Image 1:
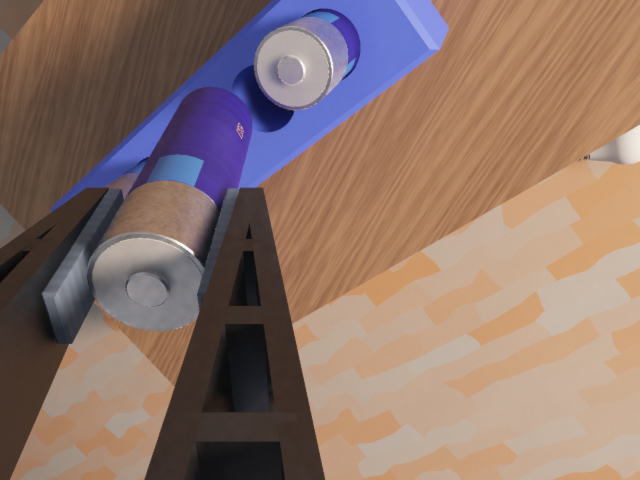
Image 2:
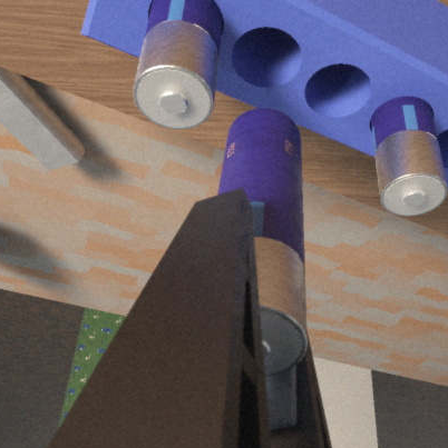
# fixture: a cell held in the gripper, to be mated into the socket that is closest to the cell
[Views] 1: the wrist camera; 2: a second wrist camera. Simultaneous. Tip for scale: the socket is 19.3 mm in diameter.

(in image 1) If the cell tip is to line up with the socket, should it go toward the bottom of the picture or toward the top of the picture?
Down
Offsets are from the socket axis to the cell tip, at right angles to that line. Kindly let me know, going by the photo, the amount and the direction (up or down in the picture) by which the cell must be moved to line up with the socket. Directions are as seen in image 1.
Down, 1 mm
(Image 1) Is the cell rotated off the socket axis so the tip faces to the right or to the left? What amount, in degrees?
Left, 14.2°
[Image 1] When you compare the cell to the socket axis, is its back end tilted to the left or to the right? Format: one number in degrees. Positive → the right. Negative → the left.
14.2
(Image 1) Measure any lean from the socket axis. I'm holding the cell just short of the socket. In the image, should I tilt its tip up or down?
Down
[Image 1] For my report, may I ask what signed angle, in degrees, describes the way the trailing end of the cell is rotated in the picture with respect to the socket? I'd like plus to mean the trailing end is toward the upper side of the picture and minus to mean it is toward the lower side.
-5.0°
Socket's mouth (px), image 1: [263, 99]
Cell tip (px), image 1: [214, 123]
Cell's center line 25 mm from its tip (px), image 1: [196, 168]
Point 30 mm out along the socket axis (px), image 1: [221, 129]
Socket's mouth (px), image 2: [266, 58]
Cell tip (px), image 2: [264, 141]
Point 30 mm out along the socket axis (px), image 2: [264, 137]
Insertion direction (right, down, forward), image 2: [0.01, -0.84, 0.54]
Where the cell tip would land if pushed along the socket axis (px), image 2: [266, 66]
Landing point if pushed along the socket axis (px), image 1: [255, 95]
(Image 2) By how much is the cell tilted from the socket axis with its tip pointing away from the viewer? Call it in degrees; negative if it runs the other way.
15.1
